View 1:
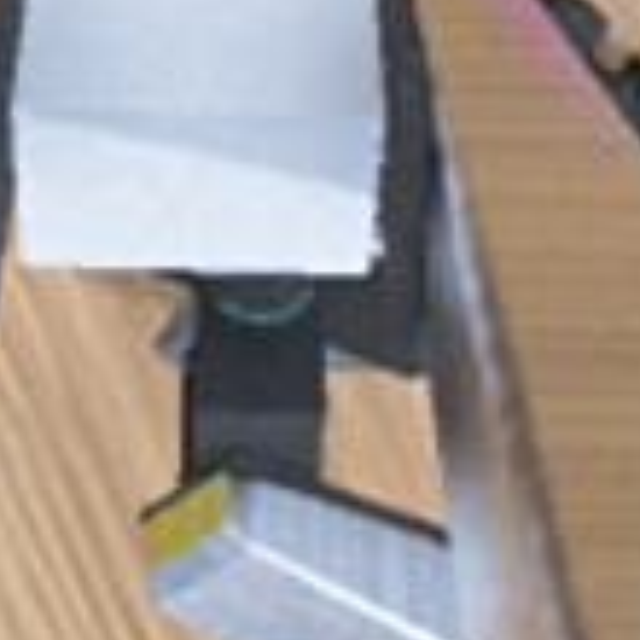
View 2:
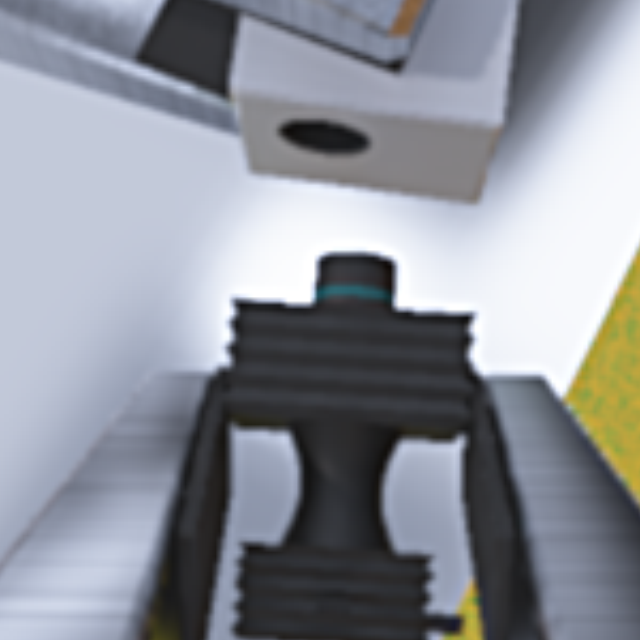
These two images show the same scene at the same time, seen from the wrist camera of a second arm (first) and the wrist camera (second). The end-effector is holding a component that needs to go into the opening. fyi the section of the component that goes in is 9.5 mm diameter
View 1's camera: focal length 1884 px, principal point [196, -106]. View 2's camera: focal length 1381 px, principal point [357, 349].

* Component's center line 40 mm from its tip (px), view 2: [331, 627]
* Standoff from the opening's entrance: 14.9 mm
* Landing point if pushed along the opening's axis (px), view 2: [375, 136]
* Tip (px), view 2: [357, 260]
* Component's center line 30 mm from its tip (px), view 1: [249, 424]
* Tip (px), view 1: [262, 243]
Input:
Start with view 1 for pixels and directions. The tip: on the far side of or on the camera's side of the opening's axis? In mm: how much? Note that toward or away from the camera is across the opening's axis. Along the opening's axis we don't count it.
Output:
Far side, 5.9 mm
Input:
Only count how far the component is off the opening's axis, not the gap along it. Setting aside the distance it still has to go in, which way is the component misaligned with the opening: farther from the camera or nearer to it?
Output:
Farther
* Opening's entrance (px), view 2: [324, 137]
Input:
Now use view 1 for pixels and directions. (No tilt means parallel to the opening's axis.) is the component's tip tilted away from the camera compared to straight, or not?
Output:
no
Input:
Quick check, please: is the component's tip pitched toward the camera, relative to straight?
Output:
Yes
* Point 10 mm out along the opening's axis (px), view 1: [234, 256]
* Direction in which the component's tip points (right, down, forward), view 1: [0.02, -0.73, -0.68]
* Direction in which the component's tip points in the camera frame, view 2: [0.07, -0.97, 0.21]
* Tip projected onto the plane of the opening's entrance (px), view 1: [269, 126]
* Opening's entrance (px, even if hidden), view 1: [238, 176]
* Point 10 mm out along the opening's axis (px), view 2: [312, 219]
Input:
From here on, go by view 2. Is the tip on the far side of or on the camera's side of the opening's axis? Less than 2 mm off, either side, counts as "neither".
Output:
Camera's side
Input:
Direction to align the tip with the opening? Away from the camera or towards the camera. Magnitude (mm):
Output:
Away, 2.9 mm
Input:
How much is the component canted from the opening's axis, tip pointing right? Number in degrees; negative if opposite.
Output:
-4
